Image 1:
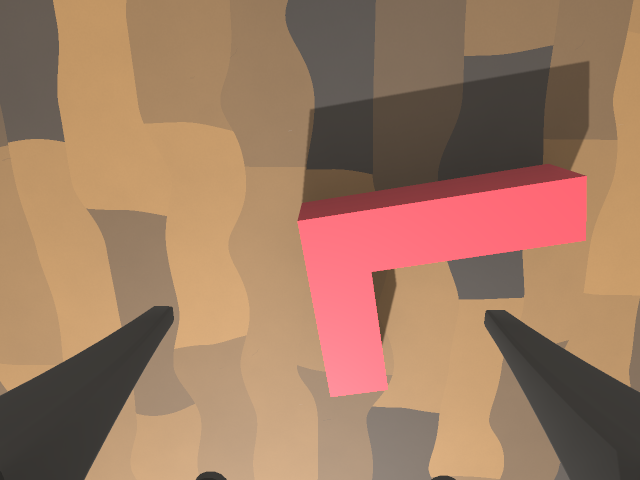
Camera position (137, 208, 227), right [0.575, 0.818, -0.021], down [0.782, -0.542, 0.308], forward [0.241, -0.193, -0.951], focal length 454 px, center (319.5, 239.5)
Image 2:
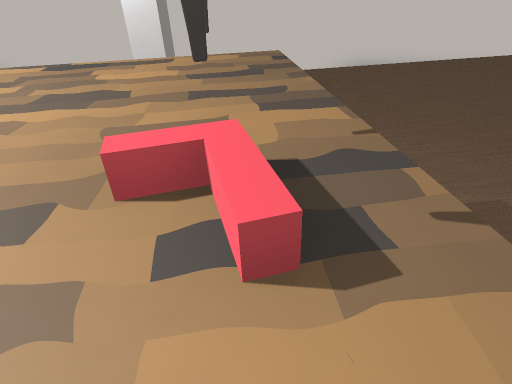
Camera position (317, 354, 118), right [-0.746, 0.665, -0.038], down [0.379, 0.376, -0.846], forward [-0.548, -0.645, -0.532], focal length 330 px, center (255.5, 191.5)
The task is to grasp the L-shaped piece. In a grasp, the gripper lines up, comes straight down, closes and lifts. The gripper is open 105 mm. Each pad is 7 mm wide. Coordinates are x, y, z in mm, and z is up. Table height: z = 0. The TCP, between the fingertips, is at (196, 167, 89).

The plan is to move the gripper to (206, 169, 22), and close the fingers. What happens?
It's held firmly, and lifts cleanly.
